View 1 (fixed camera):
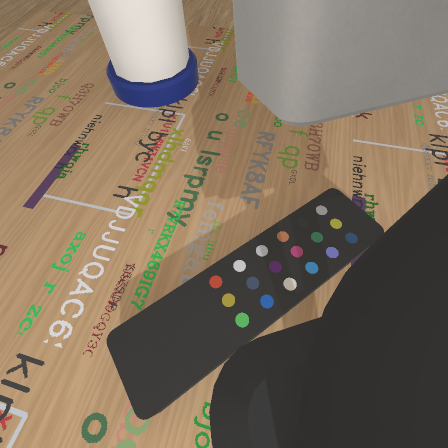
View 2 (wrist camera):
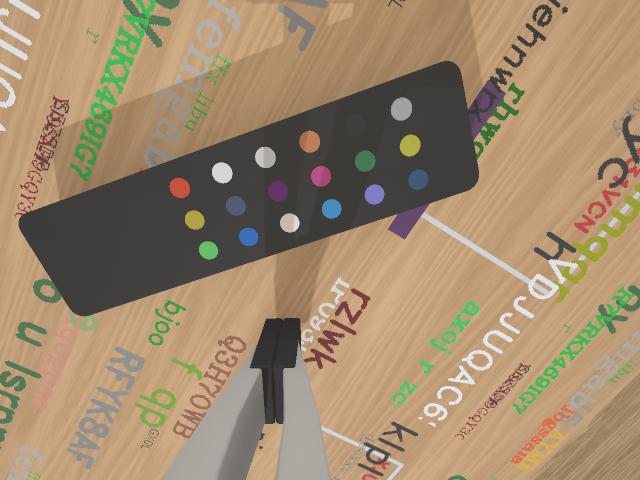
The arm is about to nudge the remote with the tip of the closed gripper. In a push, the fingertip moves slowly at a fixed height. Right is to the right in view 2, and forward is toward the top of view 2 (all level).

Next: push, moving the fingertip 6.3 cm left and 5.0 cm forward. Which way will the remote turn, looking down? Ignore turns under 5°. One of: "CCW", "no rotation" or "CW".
CW
